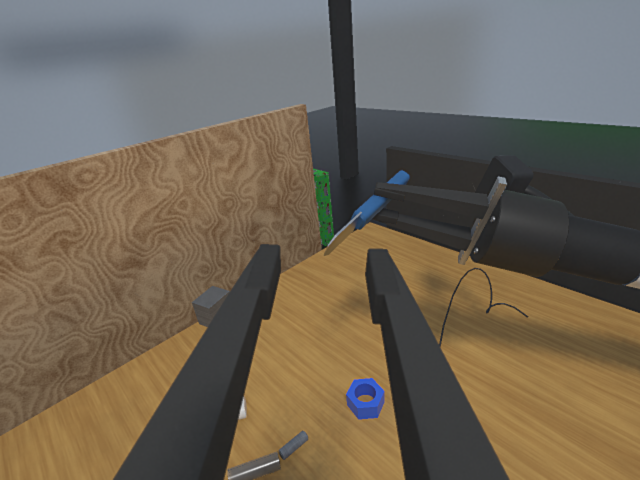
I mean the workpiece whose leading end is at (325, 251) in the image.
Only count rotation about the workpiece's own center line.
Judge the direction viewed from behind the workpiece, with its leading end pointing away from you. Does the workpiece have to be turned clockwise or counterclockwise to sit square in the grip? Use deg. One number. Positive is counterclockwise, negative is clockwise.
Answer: -12

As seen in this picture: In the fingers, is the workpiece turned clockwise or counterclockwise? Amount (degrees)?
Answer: Clockwise, 12°

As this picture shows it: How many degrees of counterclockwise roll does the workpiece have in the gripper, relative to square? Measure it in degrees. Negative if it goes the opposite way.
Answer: -12
